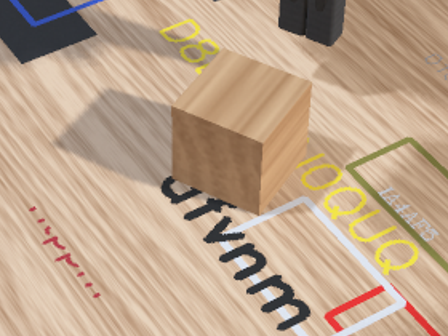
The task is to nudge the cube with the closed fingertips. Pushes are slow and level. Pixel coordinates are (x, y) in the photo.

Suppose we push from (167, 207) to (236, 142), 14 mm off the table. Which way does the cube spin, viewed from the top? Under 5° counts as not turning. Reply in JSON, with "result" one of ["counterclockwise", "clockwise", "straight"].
{"result": "straight"}
